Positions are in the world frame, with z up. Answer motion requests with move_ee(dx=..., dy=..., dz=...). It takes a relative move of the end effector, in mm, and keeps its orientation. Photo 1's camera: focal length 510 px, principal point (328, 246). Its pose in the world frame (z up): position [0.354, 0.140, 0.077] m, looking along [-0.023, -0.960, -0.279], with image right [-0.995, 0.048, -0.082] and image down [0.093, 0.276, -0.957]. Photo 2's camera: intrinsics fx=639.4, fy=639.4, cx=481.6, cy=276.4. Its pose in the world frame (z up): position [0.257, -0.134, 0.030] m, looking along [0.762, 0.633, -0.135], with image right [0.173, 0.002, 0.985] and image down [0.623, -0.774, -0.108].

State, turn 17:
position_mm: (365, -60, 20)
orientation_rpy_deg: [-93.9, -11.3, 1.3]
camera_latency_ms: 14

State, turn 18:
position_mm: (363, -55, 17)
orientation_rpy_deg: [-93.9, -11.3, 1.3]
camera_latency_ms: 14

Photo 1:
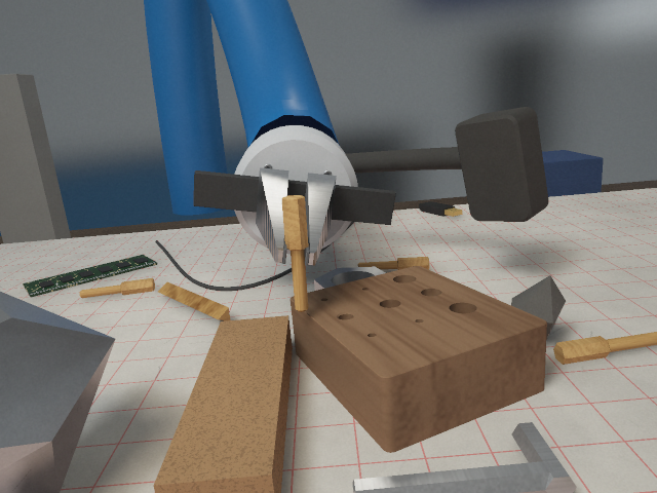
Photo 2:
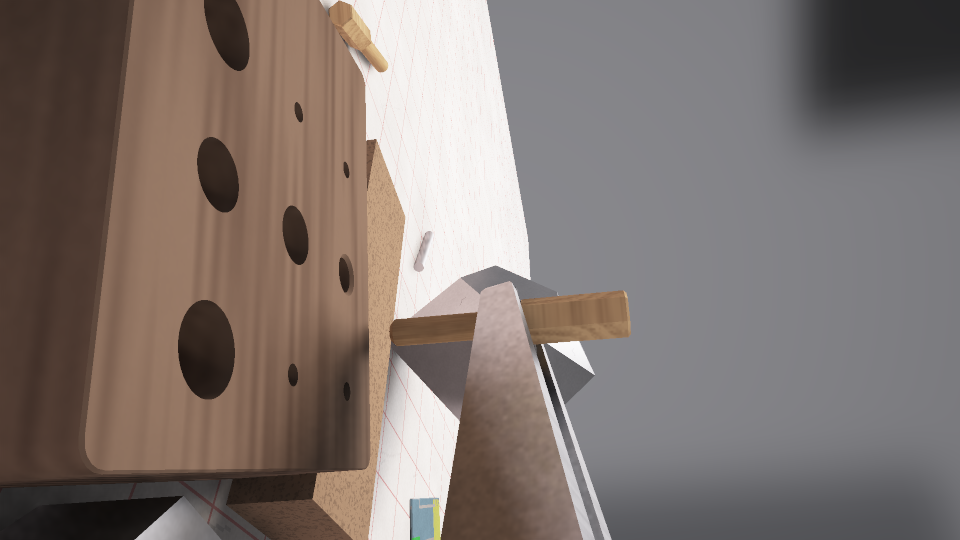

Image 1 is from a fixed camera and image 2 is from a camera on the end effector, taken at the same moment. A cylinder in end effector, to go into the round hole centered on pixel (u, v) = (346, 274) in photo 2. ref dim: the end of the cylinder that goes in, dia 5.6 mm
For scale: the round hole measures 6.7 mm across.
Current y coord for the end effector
-55
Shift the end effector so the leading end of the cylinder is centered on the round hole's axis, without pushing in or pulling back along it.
move_ee(dx=-18, dy=1, dz=0)
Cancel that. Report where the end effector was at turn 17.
(365, -60, 20)
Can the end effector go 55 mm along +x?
move_ee(dx=55, dy=0, dz=0)
